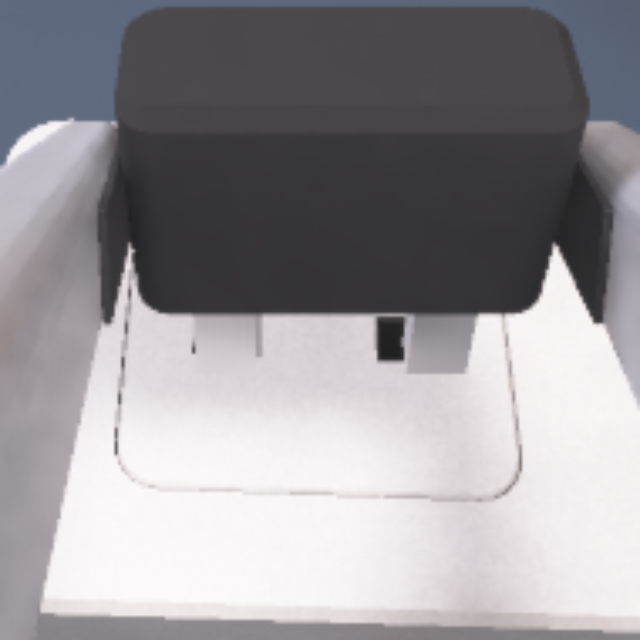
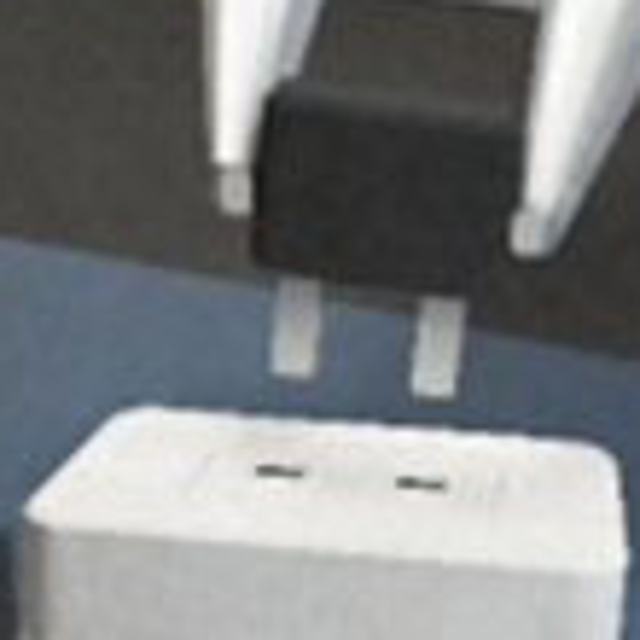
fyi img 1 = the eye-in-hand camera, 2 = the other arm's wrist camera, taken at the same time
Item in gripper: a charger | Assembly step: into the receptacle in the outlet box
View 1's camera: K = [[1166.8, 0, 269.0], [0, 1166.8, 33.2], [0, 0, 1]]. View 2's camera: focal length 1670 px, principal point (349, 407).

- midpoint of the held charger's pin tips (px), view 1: (330, 359)
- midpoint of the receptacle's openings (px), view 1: (318, 336)
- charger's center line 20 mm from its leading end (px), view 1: (338, 243)
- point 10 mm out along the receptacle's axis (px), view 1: (327, 299)
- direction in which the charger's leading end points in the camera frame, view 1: [0.00, 0.74, 0.67]
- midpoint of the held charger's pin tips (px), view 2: (362, 380)
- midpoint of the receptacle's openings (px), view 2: (350, 478)
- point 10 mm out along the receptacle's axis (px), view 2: (353, 415)
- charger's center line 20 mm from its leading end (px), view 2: (376, 260)
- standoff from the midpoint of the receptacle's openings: 1.34 cm
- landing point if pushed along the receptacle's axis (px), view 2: (358, 462)
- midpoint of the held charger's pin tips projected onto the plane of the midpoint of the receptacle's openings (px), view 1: (317, 406)
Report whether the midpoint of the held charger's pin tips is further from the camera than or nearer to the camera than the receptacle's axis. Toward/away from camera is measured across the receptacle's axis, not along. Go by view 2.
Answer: further
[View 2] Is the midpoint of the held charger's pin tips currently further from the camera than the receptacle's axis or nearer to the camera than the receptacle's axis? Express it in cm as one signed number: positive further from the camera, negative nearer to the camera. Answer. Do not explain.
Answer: +0.86
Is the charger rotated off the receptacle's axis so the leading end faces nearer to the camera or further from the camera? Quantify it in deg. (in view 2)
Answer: 10° further
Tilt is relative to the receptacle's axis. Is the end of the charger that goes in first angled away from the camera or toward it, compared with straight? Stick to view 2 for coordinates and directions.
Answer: away
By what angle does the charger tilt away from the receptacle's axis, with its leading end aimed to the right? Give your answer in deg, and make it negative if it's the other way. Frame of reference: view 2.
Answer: -3
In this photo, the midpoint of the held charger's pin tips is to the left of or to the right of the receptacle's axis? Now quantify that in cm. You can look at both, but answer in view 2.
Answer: 0.11 cm right
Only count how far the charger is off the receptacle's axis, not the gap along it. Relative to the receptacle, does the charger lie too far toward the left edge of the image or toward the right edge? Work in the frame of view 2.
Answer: It lies too far toward the right edge.
